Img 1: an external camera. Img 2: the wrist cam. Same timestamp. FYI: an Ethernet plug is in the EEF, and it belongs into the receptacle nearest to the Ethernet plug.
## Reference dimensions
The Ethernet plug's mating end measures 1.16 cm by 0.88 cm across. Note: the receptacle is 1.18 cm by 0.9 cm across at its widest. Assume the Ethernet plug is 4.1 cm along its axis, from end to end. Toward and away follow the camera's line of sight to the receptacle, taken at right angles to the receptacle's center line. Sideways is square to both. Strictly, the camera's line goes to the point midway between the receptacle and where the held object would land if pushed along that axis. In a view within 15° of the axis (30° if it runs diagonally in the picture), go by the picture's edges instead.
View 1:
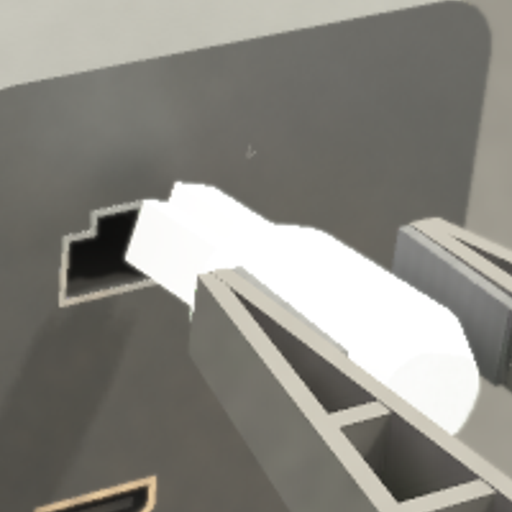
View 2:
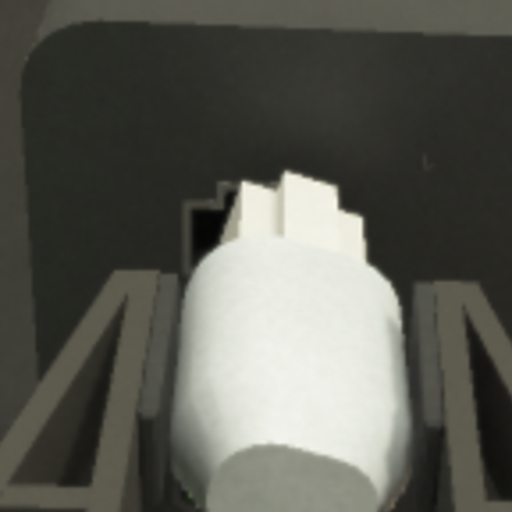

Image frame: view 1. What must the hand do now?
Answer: Roll the Ethernet plug 17° counterclockwise, as seen from its tail end. Move the Ethernet plug 6.1 mm toward the bottom of the picture. Then push it straight in.
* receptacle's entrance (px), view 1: (114, 259)
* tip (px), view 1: (176, 233)
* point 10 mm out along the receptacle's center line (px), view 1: (166, 300)
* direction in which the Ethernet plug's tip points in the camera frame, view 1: [-0.50, -0.44, 0.75]
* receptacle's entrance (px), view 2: (251, 240)
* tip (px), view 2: (290, 227)
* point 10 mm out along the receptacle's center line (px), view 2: (246, 296)
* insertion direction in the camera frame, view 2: [0.01, -0.53, 0.85]
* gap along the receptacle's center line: 5.4 mm
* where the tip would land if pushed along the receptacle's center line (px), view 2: (292, 199)
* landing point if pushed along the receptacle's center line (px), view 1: (148, 212)
